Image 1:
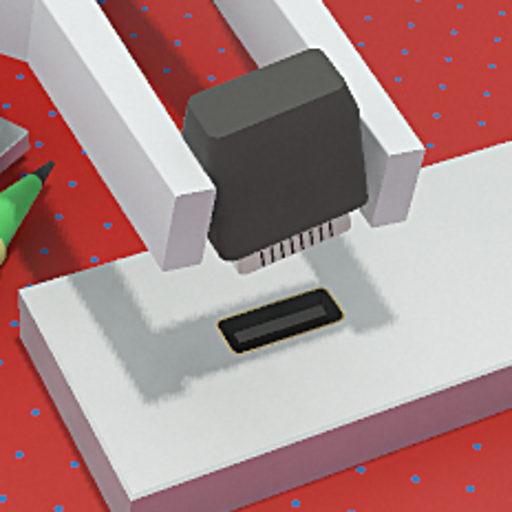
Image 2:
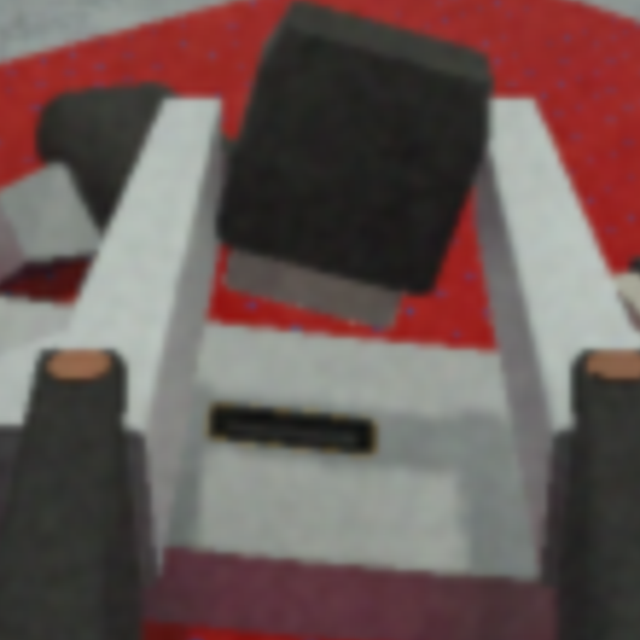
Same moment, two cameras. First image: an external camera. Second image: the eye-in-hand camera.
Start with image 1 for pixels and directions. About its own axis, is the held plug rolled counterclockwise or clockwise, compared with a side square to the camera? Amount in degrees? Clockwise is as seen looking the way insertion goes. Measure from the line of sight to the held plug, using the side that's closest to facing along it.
Counterclockwise, 20°
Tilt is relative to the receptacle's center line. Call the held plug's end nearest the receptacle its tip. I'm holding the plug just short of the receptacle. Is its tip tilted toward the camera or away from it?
Away from the camera.
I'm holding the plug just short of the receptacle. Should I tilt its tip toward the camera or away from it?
Toward the camera.
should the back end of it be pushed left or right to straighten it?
right
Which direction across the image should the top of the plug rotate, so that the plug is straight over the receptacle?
Right
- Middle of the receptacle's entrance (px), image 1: (280, 320)
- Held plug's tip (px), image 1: (287, 238)
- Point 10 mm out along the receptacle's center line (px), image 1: (284, 277)
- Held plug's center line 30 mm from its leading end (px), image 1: (268, 103)
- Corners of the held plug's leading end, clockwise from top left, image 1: (220, 246), (332, 199), (354, 229), (241, 278)
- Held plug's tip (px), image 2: (308, 294)
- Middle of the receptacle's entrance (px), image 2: (292, 428)
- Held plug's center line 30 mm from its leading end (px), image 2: (385, 59)
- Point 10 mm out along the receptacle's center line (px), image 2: (300, 360)
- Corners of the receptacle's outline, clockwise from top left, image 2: (211, 402), (373, 418), (375, 456), (206, 438)
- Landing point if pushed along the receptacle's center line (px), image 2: (291, 428)
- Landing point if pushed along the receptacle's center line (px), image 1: (281, 320)
